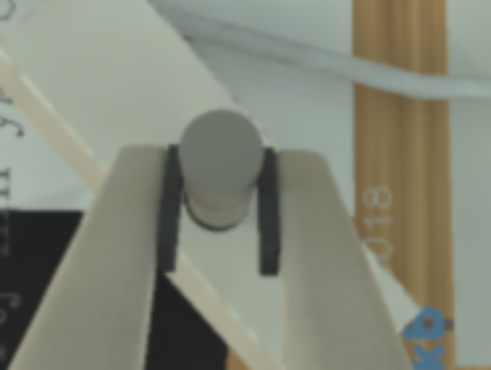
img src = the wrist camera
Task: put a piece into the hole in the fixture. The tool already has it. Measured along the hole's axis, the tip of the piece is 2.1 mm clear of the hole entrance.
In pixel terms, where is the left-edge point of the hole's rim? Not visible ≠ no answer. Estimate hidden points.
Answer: (183, 197)
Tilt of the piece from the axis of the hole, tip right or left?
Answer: Right
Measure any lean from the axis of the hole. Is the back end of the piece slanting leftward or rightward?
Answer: It slants leftward.
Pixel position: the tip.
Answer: (219, 195)
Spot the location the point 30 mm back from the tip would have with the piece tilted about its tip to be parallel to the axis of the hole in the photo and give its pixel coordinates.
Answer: (265, 167)
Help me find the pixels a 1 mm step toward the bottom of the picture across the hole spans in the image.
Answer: 6.6
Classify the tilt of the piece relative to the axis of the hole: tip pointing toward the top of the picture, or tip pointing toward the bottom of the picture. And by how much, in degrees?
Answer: Down, 1°
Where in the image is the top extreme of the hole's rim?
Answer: (217, 164)
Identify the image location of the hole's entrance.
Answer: (217, 198)
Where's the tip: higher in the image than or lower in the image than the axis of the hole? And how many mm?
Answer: Higher, 0.2 mm
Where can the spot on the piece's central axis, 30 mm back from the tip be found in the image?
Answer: (220, 161)
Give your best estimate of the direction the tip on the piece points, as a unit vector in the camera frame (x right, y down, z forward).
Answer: [0.00, 0.14, 0.99]
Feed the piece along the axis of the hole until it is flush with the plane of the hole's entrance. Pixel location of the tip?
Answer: (217, 196)
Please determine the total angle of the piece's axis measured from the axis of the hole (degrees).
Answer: 10°
